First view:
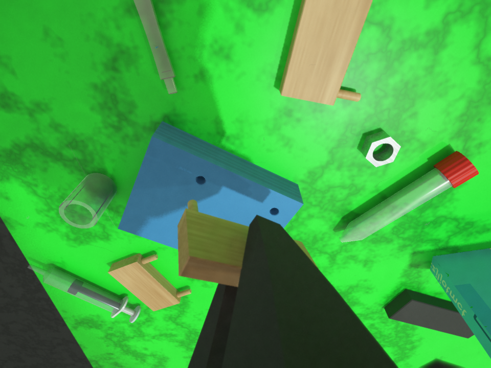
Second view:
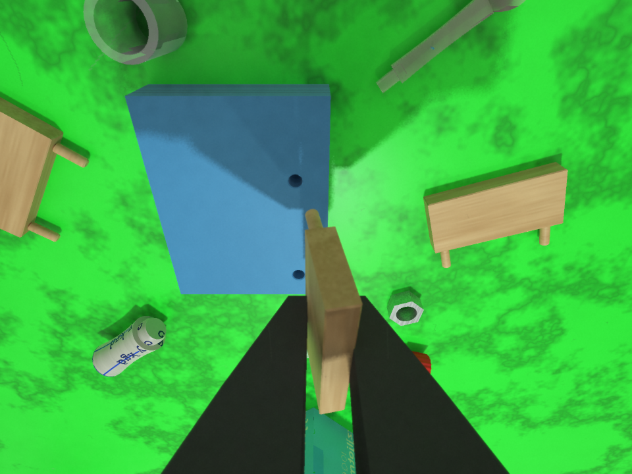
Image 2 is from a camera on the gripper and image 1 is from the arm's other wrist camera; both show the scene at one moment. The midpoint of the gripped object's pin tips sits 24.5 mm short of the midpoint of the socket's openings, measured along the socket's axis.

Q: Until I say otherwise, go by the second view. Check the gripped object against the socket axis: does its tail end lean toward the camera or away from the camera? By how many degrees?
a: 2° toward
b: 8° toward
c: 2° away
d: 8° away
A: d

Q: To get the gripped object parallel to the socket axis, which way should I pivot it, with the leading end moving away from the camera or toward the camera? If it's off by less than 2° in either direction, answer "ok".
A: away

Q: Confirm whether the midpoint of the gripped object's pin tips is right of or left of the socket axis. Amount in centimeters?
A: right, 0.58 cm

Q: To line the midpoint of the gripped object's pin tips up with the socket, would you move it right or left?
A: left

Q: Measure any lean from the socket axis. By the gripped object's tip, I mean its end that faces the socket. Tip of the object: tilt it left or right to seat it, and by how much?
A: Right by 11°

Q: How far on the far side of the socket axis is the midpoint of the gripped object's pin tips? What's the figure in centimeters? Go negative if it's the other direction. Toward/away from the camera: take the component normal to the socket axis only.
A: -0.30

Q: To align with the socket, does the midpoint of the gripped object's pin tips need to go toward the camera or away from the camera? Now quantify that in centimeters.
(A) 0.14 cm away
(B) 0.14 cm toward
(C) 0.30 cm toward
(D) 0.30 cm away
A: D

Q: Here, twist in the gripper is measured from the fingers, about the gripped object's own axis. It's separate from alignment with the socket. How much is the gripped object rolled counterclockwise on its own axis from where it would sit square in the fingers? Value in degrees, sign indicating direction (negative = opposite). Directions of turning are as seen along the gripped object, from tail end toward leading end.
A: -1
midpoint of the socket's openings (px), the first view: (238, 196)
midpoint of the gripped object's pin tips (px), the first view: (238, 216)
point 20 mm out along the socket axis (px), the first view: (238, 221)
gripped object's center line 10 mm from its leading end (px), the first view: (243, 230)
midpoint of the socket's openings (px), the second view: (297, 232)
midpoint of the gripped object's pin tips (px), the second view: (311, 264)
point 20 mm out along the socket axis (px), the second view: (294, 262)
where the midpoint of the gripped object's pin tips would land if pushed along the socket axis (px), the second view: (311, 226)
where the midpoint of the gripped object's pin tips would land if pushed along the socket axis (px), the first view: (239, 187)

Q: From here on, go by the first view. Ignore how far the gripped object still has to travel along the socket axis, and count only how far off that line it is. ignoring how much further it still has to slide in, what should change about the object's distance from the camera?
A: make it farther

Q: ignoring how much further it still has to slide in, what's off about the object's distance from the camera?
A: it's too close
